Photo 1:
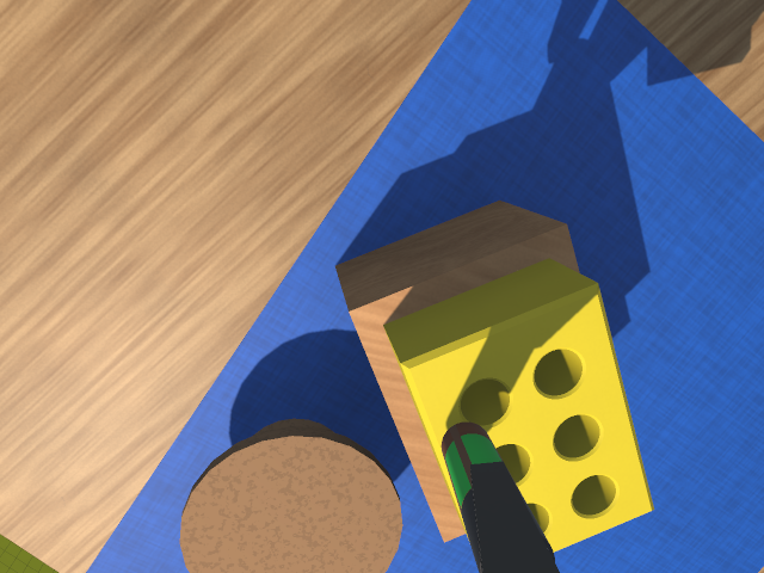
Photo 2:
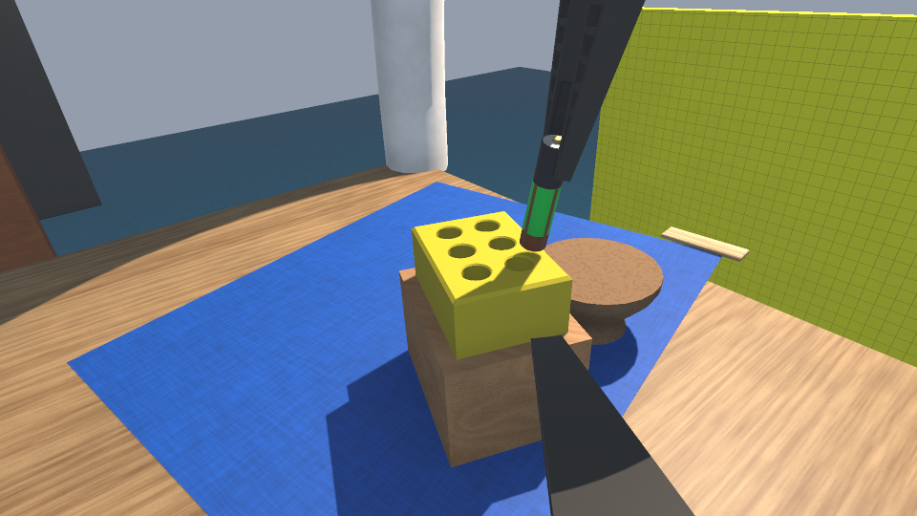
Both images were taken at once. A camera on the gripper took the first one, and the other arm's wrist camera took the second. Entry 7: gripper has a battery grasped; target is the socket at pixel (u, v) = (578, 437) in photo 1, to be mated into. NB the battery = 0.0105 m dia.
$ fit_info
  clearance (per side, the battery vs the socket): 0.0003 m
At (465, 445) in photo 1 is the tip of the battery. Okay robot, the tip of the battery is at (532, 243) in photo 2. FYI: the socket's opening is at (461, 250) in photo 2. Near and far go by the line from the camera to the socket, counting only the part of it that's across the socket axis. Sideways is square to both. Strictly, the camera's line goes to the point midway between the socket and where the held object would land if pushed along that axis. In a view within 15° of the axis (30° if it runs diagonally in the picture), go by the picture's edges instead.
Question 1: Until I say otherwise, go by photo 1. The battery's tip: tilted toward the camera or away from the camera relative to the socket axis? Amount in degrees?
13.1° away
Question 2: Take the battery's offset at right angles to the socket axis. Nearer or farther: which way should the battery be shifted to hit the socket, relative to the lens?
Farther
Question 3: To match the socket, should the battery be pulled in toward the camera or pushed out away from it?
Pushed out
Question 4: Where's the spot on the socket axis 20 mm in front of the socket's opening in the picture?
(627, 491)
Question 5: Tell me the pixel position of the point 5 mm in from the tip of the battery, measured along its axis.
(469, 454)
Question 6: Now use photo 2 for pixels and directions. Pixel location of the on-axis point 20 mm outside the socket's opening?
(459, 205)
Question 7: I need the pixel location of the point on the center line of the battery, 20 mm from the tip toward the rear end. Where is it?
(542, 201)
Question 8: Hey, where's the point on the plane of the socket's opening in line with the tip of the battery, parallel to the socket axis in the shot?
(532, 253)
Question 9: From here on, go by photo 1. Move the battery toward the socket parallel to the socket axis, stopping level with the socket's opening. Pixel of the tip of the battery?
(459, 434)
